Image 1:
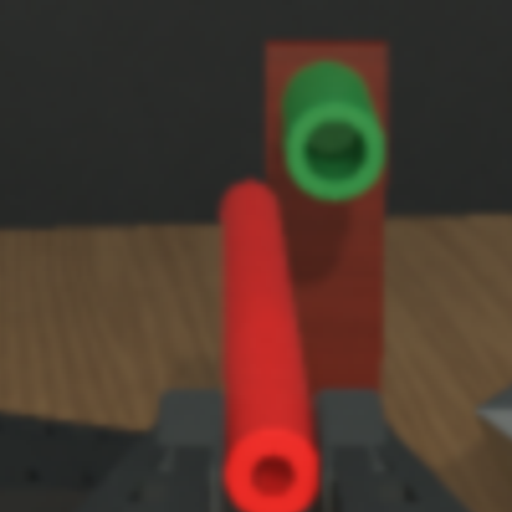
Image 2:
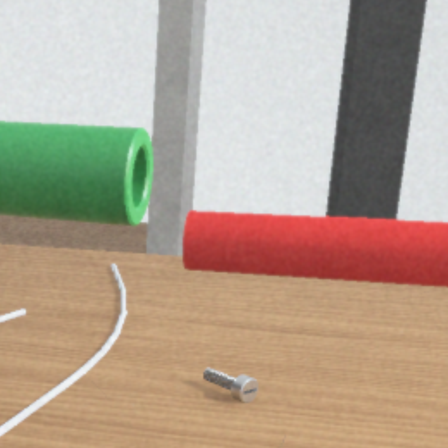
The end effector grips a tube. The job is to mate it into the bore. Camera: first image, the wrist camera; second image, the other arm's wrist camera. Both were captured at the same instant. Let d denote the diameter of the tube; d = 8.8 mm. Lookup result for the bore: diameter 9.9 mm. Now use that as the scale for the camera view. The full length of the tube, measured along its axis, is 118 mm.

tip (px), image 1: (249, 210)
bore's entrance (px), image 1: (335, 152)
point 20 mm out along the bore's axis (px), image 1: (341, 180)
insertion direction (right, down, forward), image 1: [0.00, -0.21, 0.98]
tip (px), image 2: (188, 240)
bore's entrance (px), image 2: (141, 177)
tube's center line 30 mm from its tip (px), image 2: (403, 252)
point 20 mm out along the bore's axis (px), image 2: (264, 185)
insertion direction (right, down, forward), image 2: [-0.93, -0.13, 0.34]
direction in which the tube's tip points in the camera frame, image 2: [-0.94, -0.10, 0.33]
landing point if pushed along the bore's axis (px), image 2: (114, 233)
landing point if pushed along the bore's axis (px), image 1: (250, 193)

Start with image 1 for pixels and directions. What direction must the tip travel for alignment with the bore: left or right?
right

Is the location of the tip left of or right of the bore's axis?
left

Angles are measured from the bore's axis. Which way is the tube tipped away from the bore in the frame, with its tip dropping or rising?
dropping

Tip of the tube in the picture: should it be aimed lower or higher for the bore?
higher

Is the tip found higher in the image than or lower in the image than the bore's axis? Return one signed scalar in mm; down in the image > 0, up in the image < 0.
6.8

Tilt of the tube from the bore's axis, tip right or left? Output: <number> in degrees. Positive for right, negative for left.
-1
